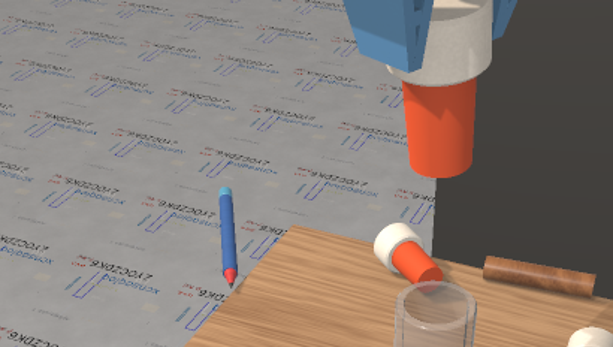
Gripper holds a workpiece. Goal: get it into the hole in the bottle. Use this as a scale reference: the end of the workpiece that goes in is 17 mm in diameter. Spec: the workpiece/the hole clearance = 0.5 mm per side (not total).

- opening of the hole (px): [436, 303]
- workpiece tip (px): [440, 161]
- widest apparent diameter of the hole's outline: 65 px
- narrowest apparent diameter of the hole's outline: 39 px
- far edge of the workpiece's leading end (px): [441, 145]
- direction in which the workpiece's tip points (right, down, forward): [0.08, 0.73, 0.68]
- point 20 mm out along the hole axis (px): [440, 242]

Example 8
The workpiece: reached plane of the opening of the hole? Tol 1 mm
no
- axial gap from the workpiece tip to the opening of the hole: 42.6 mm
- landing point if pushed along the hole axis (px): [431, 299]

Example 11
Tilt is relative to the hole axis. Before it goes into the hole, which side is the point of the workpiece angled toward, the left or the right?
It's angled toward the right.

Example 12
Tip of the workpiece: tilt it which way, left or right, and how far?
4.3° to the left

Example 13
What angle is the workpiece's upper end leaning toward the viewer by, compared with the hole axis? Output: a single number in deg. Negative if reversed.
3.2

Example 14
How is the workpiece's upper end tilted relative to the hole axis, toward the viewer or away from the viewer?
toward

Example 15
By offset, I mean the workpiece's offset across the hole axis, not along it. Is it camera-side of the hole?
No.

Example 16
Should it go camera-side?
Yes.
